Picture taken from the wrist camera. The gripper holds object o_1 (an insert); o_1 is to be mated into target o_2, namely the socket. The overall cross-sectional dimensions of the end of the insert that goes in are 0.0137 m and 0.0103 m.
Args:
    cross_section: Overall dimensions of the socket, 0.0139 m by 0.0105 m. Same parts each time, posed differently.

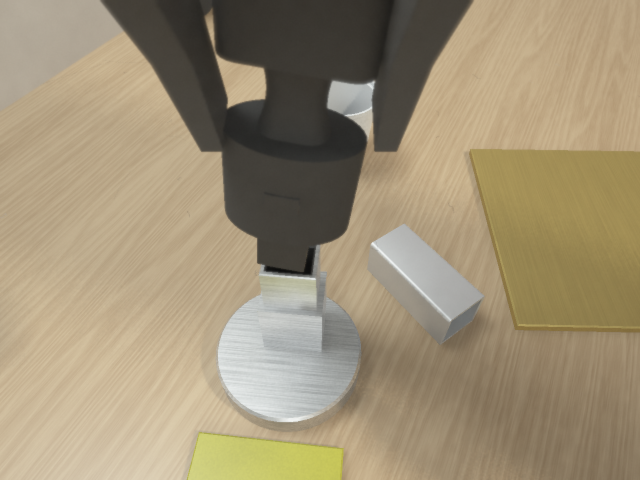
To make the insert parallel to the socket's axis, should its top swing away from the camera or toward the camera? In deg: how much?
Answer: toward, 1 degree

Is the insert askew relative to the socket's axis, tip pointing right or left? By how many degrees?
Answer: left, 6 degrees

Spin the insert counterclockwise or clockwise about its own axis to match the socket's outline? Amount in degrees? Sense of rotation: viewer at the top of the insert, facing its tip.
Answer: counterclockwise, 3 degrees

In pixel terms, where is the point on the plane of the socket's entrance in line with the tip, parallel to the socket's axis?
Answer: (285, 270)

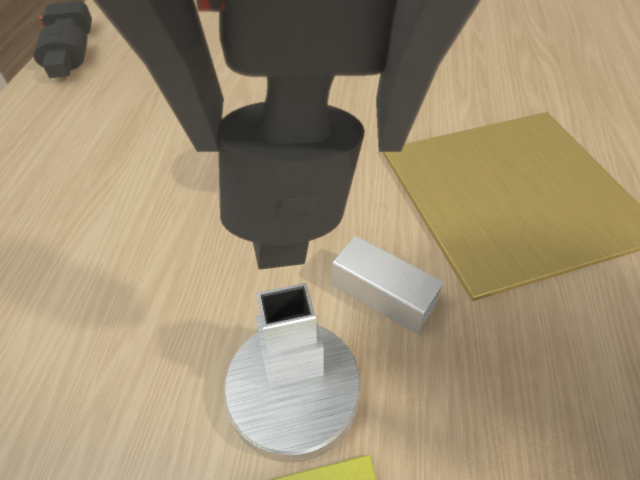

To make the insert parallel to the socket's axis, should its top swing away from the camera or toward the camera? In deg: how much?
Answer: toward, 1 degree

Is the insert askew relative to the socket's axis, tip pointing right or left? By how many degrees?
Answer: left, 9 degrees

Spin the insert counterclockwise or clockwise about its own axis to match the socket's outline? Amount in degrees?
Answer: clockwise, 1 degree

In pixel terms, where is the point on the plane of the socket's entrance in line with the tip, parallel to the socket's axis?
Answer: (283, 298)
